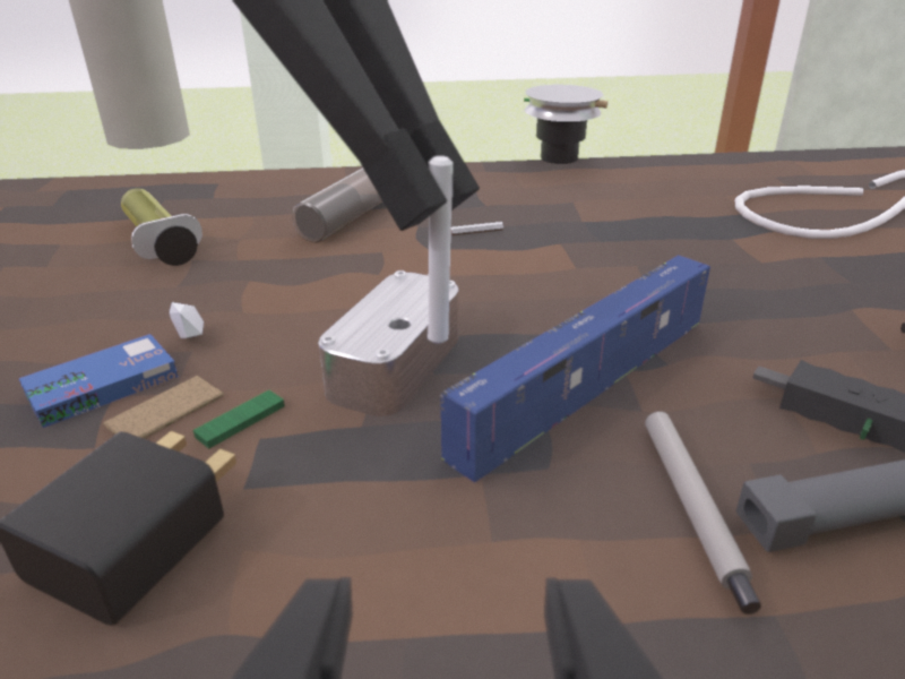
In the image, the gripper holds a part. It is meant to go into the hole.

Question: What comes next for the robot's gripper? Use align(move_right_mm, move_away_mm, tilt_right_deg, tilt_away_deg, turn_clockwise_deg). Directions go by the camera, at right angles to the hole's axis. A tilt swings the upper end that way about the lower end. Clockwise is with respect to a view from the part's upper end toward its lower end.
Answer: align(-14.6, 22.9, -2, -4, 0)
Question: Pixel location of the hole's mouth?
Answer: x=399, y=323
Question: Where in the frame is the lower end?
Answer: x=437, y=340
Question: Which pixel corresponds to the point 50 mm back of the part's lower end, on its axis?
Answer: x=440, y=211
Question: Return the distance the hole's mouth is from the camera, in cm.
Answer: 29.3 cm
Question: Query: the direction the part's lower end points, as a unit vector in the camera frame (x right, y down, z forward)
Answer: [-0.03, 0.88, 0.48]
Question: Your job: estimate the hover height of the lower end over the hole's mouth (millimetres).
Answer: 6 mm
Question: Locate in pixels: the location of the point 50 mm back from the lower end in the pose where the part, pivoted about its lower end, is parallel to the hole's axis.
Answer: x=435, y=214
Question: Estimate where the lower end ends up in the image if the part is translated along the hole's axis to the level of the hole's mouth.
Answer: x=438, y=353
